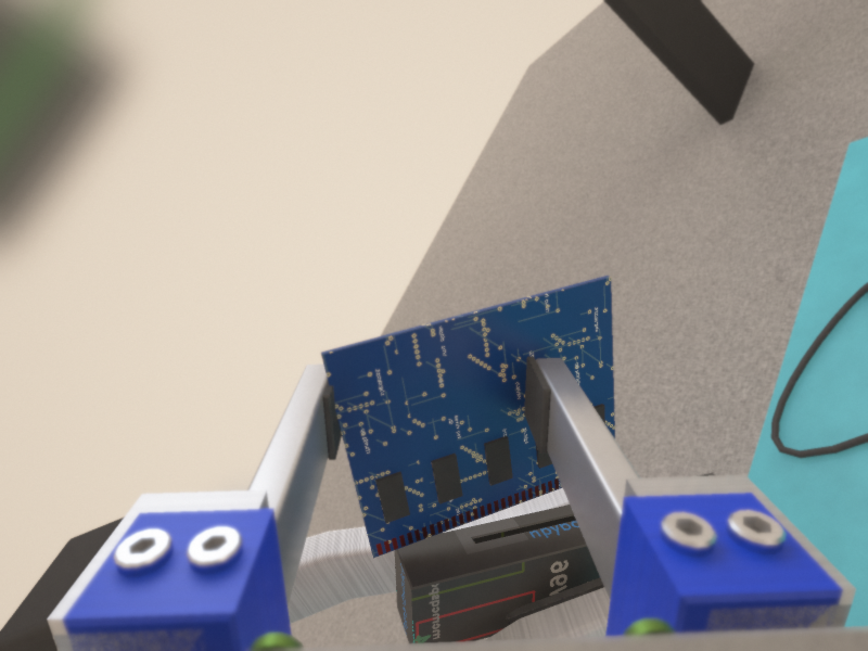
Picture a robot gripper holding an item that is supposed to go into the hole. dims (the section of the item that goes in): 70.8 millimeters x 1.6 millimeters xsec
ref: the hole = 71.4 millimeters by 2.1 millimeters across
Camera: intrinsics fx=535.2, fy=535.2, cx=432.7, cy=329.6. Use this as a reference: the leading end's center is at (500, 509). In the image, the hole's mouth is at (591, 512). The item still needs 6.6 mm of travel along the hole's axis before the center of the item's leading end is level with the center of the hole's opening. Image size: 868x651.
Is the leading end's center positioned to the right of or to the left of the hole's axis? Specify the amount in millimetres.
Left, 24.4 mm
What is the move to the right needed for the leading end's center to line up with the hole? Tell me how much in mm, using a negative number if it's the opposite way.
+24.4
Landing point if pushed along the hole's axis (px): (500, 530)
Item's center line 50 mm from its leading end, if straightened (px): (504, 329)
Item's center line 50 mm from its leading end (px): (478, 338)
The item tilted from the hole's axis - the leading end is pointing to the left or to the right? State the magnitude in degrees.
Right, 6 degrees
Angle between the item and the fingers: 88 degrees
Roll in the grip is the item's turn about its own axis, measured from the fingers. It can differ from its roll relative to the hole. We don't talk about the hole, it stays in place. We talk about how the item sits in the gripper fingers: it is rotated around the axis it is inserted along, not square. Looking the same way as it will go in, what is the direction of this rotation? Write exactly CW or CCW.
CCW
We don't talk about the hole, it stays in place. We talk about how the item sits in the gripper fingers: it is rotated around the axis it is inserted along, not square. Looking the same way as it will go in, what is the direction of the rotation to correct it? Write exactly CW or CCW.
CW
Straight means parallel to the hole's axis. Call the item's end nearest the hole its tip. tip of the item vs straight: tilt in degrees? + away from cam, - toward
+8°
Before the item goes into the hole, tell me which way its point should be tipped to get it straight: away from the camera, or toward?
Toward
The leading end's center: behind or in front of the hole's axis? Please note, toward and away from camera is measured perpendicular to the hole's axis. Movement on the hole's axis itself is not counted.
In front
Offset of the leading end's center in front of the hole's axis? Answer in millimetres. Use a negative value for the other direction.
+12.8
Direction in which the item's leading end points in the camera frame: [0.15, 0.91, 0.38]
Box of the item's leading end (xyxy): [377, 467, 611, 556]
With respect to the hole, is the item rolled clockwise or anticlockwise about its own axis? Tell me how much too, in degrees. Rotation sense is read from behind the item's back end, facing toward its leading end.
Anticlockwise, 1 degree
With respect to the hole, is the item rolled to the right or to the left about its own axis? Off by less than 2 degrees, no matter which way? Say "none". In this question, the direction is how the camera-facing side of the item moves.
none
